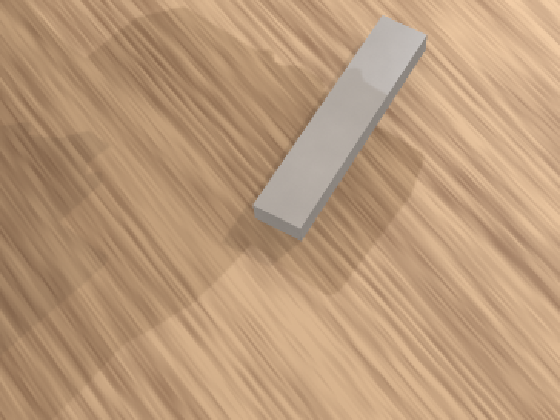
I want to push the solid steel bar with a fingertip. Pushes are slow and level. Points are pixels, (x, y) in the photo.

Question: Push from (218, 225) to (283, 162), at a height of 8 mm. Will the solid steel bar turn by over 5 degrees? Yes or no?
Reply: No
